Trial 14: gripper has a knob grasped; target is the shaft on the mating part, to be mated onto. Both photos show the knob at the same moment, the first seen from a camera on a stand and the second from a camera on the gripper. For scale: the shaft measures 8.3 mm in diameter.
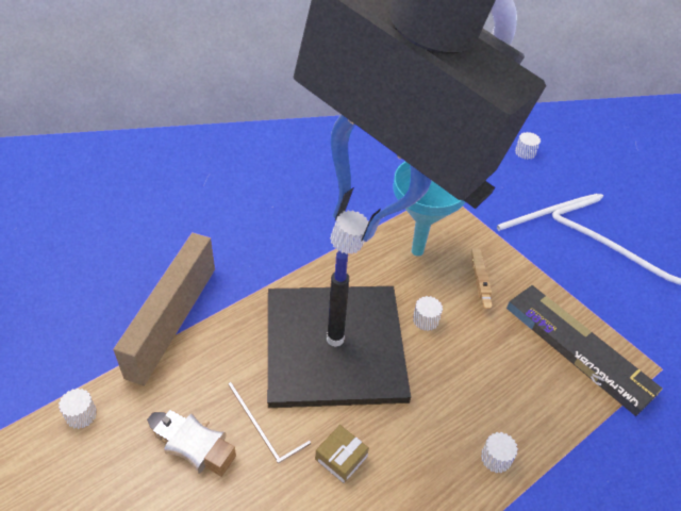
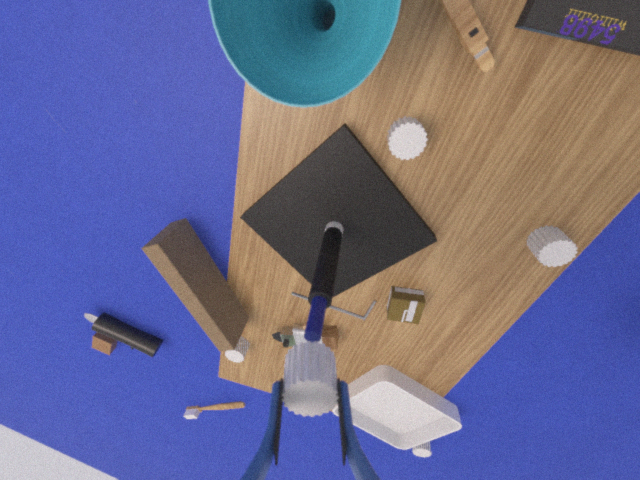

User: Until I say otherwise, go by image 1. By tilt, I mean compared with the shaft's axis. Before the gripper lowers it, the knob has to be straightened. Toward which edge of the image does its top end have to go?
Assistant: Left

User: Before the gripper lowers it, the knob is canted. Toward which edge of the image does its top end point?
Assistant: Right

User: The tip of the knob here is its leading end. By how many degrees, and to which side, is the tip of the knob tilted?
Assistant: 11.4° to the left

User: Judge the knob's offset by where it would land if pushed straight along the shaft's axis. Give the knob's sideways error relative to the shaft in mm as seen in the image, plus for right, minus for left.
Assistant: +2 mm

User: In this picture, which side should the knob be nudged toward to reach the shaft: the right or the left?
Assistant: It should be nudged toward the left.

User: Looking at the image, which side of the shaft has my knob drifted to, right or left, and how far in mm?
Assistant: Right, 2 mm
